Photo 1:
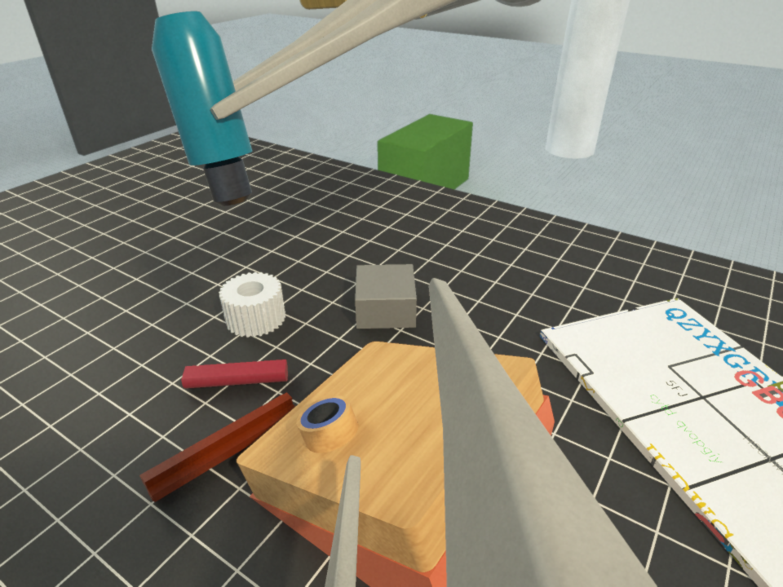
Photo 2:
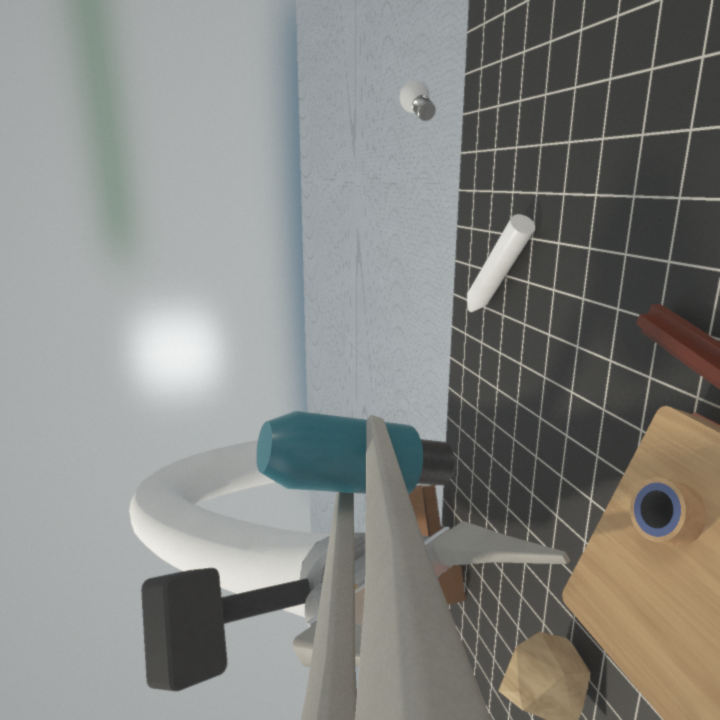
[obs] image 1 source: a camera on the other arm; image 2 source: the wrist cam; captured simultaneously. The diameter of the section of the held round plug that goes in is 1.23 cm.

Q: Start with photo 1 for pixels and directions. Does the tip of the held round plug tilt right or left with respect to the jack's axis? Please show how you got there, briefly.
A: Tip at (234,202)
50 mm back along its center line: (182,29)
If it were straight, that would be at (163,35)
The difference has a component of 19.6 px right
At about 3.63 px/mm, that's 19.6 / 3.63 = 5.4 mm
Its back end leans asin(5.4 / 50) = 6° that way, so its tip points left
Answer: left
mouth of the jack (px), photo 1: (323,412)
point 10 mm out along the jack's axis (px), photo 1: (314,391)
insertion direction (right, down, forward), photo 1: [0.29, 0.88, 0.37]
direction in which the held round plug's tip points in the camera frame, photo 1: [0.18, 0.91, 0.37]
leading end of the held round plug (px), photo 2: (447,463)
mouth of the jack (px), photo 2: (656,509)
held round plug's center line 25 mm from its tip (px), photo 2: (368,456)
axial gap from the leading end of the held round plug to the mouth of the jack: 83.7 mm
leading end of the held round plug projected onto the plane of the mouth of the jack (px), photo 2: (655,510)
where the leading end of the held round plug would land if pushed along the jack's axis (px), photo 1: (324,413)
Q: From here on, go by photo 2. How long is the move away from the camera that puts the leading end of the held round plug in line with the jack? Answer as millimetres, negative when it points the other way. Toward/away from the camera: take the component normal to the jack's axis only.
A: -0.4
